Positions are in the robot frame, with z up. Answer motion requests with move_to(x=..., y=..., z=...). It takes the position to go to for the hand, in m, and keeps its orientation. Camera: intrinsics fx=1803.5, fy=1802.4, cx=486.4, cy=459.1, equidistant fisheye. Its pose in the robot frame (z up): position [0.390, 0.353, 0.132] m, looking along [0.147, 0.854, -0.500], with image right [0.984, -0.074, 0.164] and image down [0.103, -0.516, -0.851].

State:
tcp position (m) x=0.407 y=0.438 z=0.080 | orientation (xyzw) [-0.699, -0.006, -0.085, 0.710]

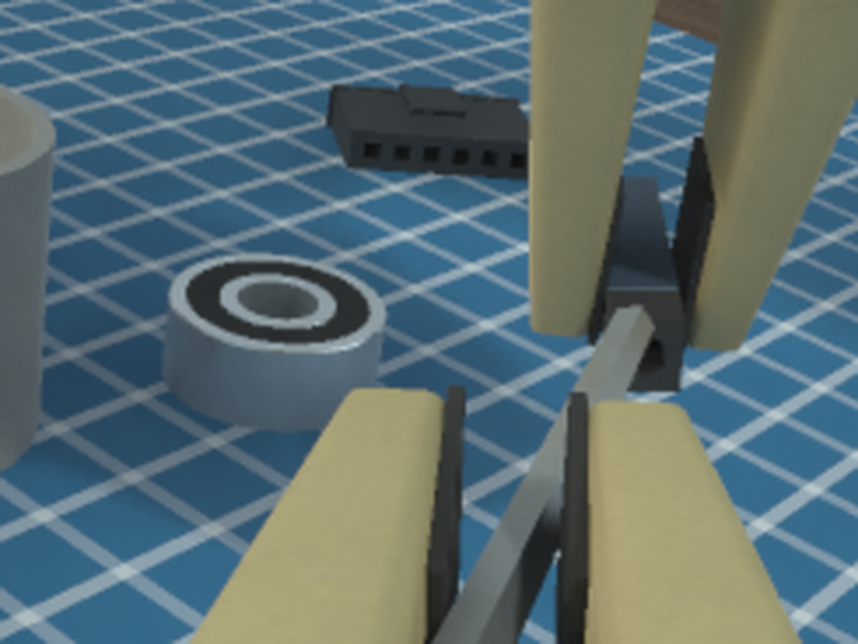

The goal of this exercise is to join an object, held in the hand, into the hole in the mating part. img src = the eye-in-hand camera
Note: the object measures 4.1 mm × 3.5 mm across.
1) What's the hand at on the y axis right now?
0.438 m
